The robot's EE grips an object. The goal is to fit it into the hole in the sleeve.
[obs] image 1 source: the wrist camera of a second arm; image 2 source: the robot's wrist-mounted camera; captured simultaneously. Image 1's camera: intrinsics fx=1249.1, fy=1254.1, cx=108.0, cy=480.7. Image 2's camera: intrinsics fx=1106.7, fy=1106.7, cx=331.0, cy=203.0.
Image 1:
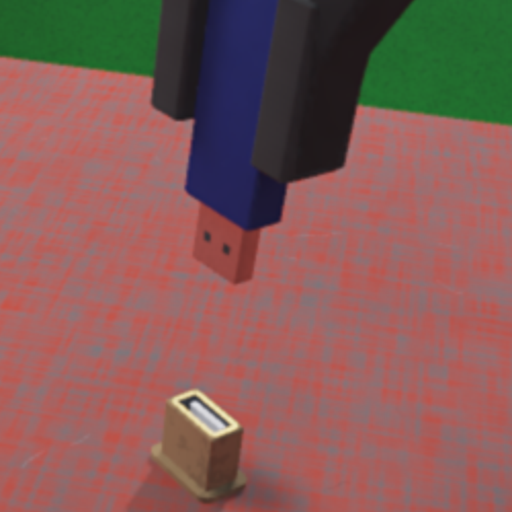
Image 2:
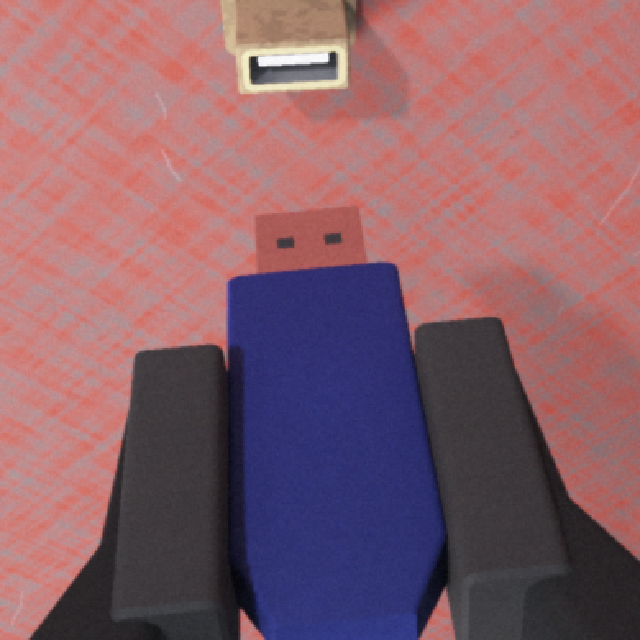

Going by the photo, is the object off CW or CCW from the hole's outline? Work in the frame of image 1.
It's off 2° CCW.
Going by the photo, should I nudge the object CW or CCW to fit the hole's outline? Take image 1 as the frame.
Nudge it 2° CW.
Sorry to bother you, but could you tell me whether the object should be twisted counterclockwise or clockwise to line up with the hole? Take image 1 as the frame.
Clockwise
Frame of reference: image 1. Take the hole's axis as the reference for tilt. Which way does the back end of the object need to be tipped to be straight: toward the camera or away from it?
The back end needs to be tipped toward the camera.
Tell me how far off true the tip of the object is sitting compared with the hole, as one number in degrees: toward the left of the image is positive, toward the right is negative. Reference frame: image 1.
2°
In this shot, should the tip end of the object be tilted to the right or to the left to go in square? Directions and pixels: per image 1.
It should be tilted to the right.
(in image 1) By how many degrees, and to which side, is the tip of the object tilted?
2° to the left
